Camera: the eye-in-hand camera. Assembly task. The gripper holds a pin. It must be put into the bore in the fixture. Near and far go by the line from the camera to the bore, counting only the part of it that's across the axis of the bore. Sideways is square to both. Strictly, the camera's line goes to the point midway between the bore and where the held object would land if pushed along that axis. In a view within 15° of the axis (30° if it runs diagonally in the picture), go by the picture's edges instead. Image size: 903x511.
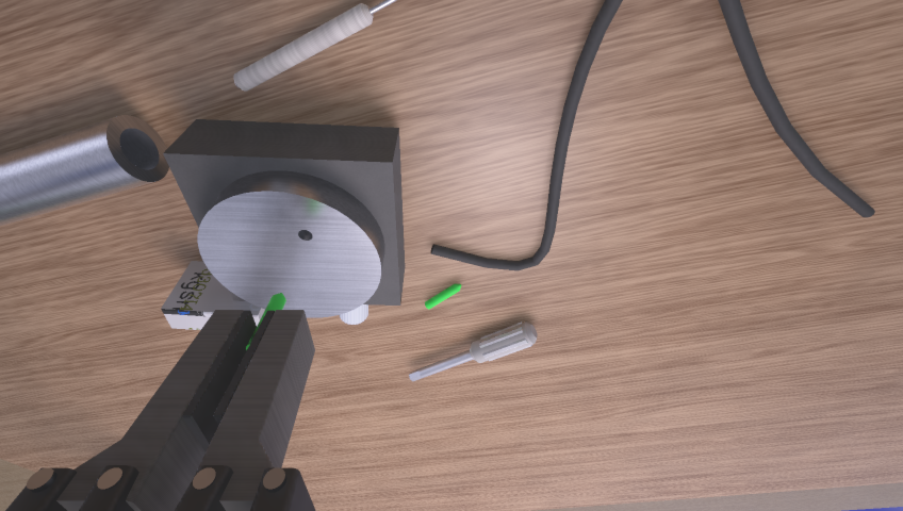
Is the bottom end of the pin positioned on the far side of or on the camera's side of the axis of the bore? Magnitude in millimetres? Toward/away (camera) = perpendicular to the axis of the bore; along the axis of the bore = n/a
Far side, 10 mm
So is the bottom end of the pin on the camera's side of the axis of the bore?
No
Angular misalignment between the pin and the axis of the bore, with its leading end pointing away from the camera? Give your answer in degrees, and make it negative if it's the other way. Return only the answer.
10
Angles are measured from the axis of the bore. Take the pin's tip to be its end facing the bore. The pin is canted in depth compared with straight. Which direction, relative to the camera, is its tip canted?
Away from the camera
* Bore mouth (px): [305, 235]
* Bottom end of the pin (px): [281, 294]
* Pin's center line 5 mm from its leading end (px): [277, 302]
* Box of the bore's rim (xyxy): [298, 229, 312, 240]
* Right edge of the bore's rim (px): [312, 237]
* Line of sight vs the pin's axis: 43°
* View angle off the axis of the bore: 45°
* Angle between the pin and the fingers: 3°
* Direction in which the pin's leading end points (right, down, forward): [-0.04, -0.54, 0.84]
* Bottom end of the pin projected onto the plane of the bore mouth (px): [298, 250]
